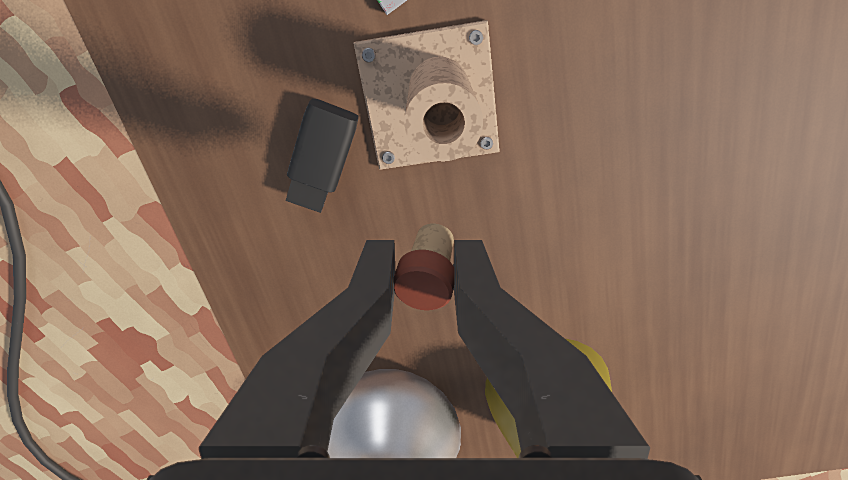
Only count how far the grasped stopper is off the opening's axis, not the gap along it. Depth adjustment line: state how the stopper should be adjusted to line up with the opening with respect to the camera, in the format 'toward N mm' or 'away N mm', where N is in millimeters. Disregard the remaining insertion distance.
toward 36.6 mm
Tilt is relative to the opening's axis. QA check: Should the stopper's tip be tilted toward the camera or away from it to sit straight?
The tip should be tilted 12° away from the camera.
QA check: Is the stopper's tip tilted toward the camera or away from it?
The tip is tilted 12° toward the camera.
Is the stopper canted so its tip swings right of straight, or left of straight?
Right
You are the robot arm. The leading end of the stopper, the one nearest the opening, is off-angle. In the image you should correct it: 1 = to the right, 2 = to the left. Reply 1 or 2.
2
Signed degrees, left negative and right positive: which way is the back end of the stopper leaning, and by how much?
-11°
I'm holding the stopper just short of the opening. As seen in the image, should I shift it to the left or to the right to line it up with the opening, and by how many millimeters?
To the right, 5.5 mm
